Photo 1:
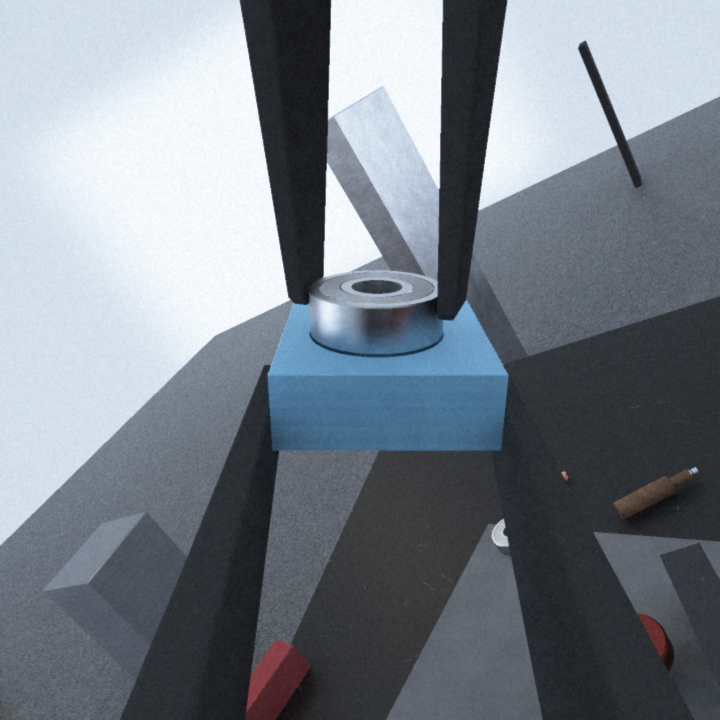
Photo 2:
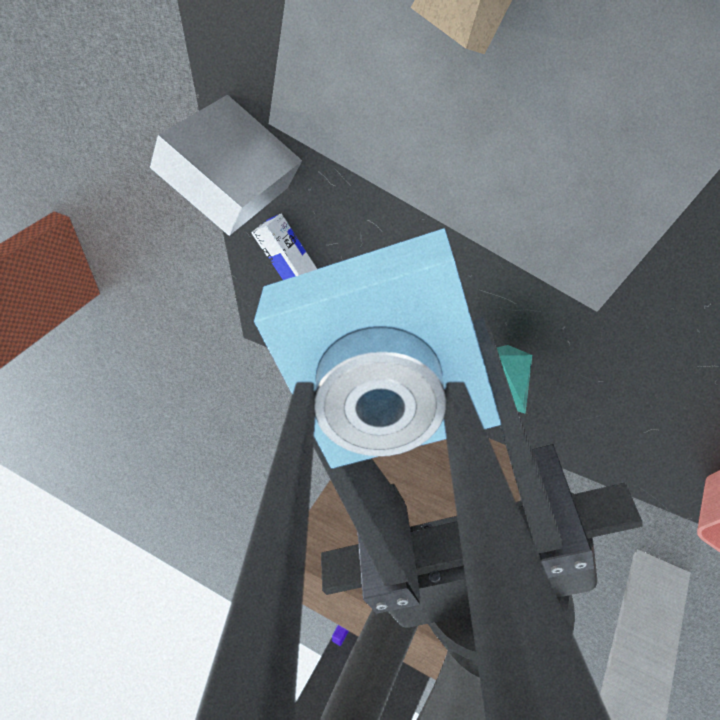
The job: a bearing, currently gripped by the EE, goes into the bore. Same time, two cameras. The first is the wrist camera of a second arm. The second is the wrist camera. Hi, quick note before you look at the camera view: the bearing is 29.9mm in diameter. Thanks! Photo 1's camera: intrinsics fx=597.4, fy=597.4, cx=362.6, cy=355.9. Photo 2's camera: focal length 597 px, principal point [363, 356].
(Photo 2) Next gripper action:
It's lined up and straight, so guide it straight in.
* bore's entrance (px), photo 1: [376, 332]
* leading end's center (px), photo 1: [376, 329]
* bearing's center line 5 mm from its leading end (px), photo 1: [376, 308]
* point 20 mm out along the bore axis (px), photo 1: [377, 244]
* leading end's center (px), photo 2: [379, 381]
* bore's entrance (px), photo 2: [378, 380]
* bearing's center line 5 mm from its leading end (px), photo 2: [379, 394]
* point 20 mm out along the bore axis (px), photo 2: [381, 436]
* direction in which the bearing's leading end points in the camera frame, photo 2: [-0.01, -0.56, 0.83]
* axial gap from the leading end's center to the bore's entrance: 0.6 mm
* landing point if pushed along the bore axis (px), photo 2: [378, 380]
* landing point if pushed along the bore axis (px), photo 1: [376, 332]
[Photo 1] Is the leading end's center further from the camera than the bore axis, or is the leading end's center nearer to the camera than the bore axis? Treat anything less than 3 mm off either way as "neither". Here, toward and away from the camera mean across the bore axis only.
neither
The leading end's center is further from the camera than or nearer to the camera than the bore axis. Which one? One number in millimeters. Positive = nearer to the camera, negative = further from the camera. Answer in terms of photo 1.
0.0
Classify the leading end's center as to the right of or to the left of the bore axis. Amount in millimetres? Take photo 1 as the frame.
0.0 mm
